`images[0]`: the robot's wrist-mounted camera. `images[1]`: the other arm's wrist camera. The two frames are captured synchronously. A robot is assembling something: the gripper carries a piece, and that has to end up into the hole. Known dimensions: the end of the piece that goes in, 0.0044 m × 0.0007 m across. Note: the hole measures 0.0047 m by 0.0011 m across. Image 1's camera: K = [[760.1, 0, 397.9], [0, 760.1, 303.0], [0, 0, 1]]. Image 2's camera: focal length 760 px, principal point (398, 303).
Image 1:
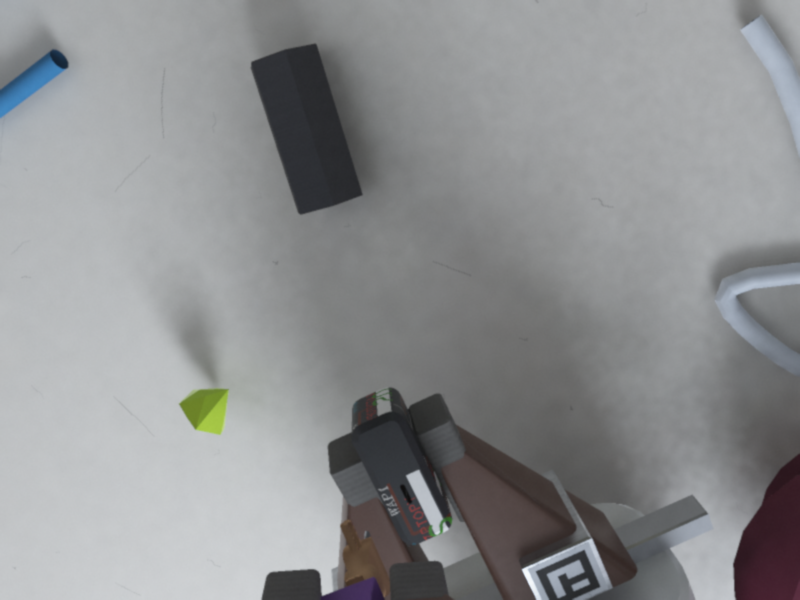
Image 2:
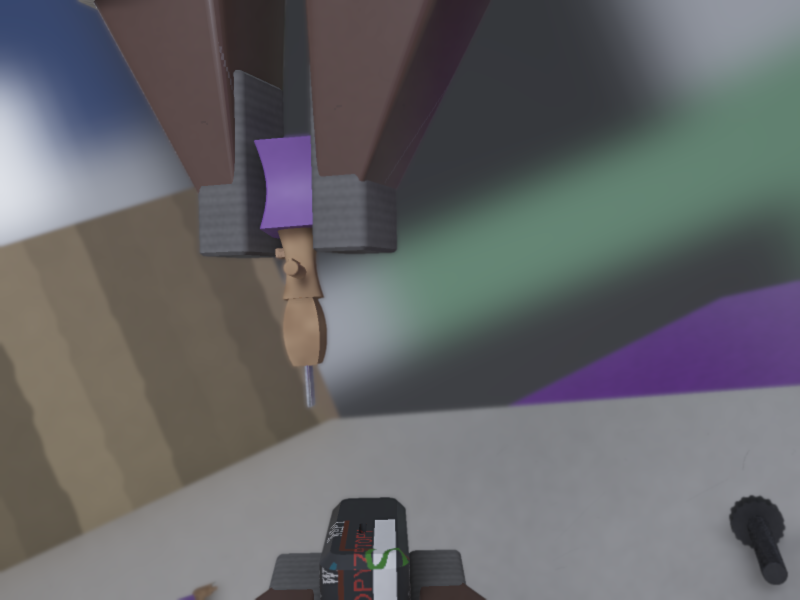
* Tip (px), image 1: (370, 540)
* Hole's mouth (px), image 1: (406, 494)
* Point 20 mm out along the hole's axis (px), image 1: (412, 542)
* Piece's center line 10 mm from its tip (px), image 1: (367, 567)
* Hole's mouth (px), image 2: (362, 528)
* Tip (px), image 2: (311, 406)
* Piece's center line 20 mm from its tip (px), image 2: (301, 270)
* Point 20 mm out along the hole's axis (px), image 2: (359, 389)
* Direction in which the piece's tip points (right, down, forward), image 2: [0.08, 1.00, -0.04]
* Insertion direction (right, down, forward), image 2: [0.02, 1.00, 0.02]
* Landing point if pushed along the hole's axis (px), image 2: (314, 524)
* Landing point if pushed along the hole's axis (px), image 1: (369, 498)
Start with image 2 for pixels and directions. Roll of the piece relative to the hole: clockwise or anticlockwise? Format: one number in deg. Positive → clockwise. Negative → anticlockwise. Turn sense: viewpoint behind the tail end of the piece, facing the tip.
2.6
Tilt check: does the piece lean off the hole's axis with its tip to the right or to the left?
Right
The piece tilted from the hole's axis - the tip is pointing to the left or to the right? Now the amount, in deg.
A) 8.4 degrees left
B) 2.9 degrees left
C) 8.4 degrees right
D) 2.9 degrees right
D
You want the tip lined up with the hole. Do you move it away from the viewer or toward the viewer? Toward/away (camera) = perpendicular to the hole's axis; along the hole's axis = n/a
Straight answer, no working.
Toward
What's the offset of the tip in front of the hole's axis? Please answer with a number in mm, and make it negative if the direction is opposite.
-3.0
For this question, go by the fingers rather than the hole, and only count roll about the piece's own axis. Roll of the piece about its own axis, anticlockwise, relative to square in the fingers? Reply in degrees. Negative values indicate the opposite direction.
19.6
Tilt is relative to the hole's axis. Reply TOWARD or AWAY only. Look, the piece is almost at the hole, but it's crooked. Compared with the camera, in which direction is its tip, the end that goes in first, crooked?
TOWARD
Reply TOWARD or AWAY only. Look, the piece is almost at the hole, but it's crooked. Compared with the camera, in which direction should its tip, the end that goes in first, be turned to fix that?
AWAY
